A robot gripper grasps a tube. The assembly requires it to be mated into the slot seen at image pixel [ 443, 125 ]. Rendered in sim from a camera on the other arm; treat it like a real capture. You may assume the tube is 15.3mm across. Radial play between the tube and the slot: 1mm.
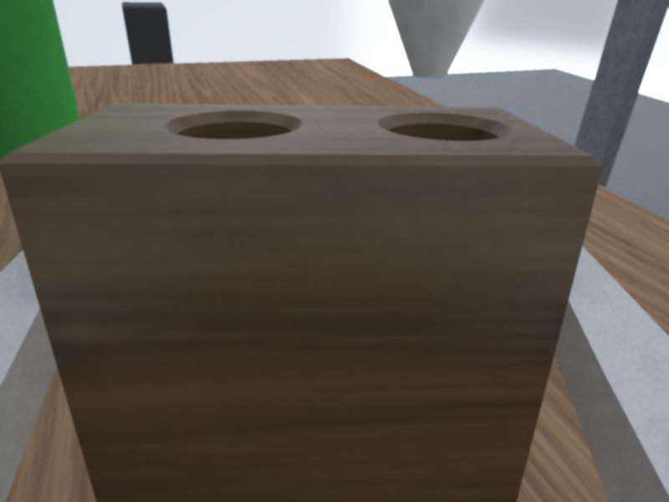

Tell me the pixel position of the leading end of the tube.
(429, 75)

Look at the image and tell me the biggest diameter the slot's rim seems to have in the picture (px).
114 px

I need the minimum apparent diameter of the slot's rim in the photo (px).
23 px

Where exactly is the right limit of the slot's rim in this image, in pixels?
(500, 128)

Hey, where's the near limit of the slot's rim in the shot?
(442, 137)

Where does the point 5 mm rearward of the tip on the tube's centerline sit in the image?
(433, 27)

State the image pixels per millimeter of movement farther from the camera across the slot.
1.3

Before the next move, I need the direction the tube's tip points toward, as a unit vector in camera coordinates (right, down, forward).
[0.00, 0.89, 0.46]

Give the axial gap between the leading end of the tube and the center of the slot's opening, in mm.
9.2 mm

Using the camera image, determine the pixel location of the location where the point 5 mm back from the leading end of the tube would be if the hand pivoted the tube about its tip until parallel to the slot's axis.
(433, 26)

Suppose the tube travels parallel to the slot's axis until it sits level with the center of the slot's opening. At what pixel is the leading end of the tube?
(422, 154)

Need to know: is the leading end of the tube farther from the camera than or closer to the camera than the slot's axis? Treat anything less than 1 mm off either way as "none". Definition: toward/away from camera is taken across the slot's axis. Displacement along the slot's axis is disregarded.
closer

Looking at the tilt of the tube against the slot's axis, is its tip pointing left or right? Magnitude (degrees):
right, 1°

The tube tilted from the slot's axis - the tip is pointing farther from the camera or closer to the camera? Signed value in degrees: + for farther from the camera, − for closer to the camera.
2

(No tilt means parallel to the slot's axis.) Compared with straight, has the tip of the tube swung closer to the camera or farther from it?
farther
